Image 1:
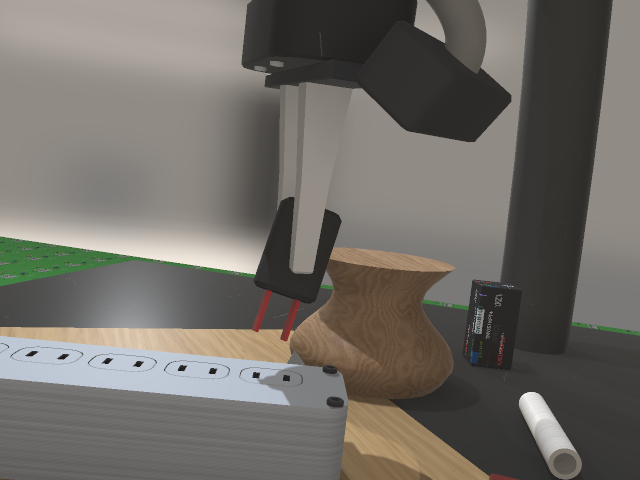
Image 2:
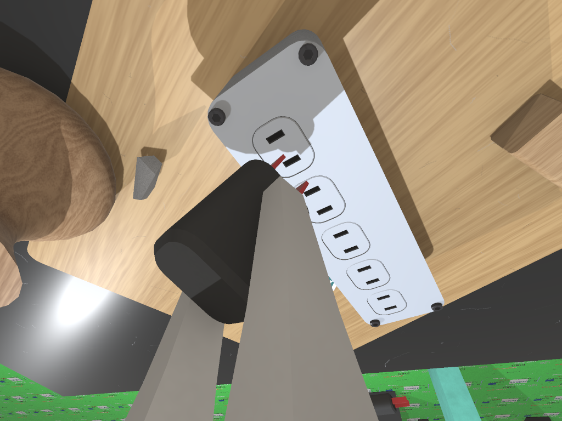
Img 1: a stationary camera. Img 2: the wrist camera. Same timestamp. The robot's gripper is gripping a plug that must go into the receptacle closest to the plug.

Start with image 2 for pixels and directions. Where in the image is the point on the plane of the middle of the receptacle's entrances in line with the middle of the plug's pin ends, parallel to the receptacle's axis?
(291, 151)
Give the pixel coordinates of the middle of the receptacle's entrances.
(283, 149)
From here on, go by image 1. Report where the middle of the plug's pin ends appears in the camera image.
(269, 335)
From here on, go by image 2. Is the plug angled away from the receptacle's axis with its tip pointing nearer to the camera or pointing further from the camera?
further
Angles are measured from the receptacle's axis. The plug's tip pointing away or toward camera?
away
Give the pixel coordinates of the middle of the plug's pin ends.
(290, 173)
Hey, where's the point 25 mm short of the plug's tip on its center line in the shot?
(263, 208)
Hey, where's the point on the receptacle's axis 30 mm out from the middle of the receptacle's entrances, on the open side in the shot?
(280, 188)
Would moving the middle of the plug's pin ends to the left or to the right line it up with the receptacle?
left
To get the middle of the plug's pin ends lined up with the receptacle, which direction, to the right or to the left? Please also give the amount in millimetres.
3.3 mm left
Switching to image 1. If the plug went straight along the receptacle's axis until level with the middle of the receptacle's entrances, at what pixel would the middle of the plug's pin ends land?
(264, 377)
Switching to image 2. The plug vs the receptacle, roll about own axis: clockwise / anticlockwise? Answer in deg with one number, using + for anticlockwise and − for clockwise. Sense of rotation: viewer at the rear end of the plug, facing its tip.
14
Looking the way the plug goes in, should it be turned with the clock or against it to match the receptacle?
With it
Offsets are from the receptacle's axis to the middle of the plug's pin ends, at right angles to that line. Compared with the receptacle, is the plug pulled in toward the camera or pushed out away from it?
Pushed out
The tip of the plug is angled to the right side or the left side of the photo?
It is angled to the right side.
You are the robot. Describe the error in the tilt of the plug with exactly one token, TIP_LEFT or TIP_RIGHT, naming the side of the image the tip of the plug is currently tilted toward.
TIP_RIGHT
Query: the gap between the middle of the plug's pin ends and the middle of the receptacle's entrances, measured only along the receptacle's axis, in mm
17.7
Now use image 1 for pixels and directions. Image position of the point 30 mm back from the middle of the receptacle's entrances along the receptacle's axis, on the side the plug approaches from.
(278, 306)
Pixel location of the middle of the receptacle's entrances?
(271, 376)
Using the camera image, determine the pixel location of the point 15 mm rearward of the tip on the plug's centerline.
(280, 301)
